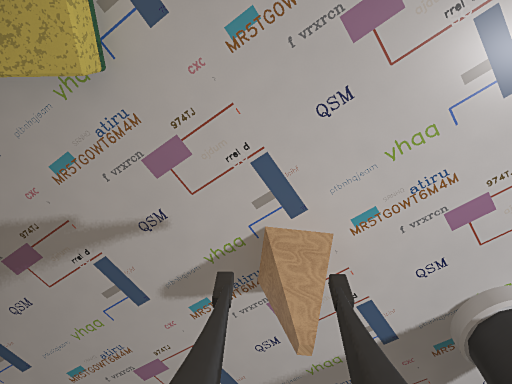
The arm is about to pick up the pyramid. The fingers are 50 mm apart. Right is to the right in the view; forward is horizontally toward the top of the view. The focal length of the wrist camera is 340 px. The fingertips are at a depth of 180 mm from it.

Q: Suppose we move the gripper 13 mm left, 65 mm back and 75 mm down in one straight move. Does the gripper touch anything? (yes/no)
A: yes
